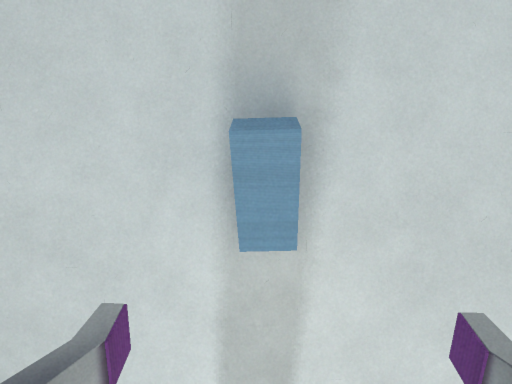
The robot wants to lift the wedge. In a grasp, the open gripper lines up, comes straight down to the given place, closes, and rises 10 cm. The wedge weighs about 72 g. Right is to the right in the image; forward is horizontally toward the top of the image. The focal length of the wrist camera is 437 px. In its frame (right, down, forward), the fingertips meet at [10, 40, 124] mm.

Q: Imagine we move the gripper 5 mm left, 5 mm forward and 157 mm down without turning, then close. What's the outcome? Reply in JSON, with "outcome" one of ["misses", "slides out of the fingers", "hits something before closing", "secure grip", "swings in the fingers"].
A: {"outcome": "secure grip"}

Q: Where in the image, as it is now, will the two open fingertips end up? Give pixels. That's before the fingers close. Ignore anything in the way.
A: [193, 161] and [342, 165]

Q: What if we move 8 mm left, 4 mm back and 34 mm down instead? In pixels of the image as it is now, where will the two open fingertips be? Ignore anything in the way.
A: [134, 276] and [389, 282]

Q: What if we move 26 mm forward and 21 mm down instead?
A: [141, 214] and [437, 221]
